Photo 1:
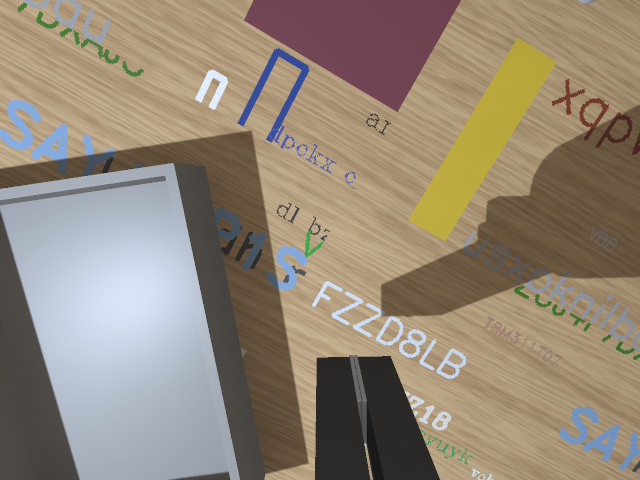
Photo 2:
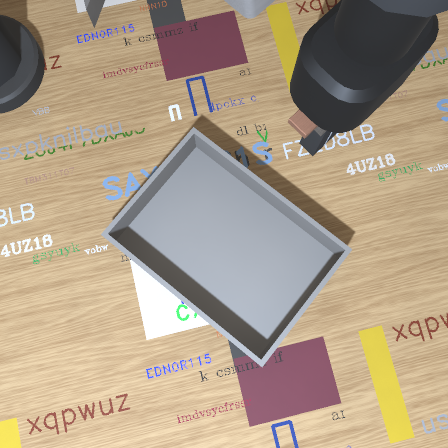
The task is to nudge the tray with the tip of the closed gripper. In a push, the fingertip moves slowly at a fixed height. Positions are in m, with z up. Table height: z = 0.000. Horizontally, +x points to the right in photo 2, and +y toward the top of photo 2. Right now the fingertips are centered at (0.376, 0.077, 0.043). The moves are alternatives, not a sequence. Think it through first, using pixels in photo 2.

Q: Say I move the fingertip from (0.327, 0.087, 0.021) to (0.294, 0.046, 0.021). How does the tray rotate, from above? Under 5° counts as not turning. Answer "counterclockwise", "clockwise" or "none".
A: Center of mass: (226, 246)
Path: (255, 137) to (216, 183)
Looking along the push, its line passes 0.039 m right of the center of mass.
Pushing on the right turns it counterclockwise.
Answer: counterclockwise

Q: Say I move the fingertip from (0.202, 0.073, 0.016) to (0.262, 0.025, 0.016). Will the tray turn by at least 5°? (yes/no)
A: Center of mass: (226, 246)
Path: (111, 154) to (180, 209)
The line of the push goes through the center of mass.
That leaves almost no lever to turn it.
Answer: no

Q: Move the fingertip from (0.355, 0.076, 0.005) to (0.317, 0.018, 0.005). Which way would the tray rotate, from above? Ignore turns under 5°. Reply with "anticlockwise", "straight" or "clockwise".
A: Center of mass: (226, 246)
Path: (286, 154) to (244, 218)
The line of the push goes through the center of mass.
That leaves almost no lever to turn it.
Answer: straight
